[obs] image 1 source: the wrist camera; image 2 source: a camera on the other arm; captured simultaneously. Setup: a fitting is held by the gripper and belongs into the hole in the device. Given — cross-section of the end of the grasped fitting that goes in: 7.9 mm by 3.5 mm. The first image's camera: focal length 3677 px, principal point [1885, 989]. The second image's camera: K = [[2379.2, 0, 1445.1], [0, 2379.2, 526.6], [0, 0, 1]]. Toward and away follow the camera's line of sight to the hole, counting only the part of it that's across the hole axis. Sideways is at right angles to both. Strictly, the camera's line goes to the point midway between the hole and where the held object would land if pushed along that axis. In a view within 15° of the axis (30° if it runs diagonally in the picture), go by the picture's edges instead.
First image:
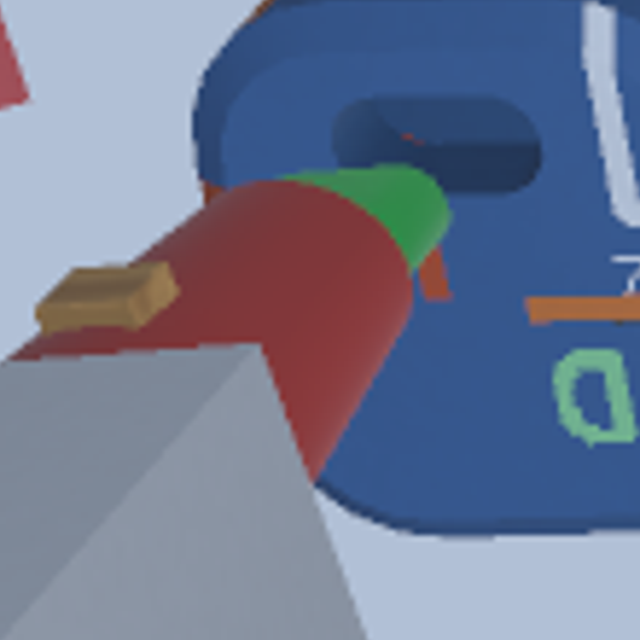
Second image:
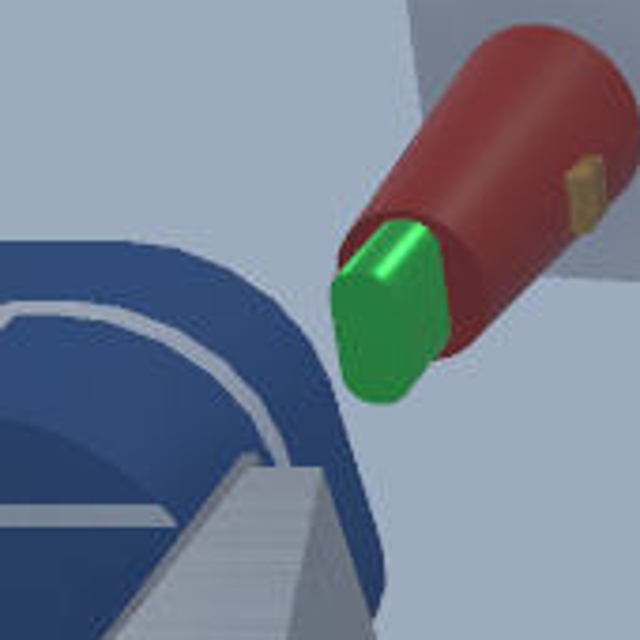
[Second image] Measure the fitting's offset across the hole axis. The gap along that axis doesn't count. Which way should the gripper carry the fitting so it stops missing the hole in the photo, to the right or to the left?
It should carry it to the left.
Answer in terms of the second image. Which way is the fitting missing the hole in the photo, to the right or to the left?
It's missing it to the right.
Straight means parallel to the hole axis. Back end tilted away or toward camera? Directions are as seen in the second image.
away
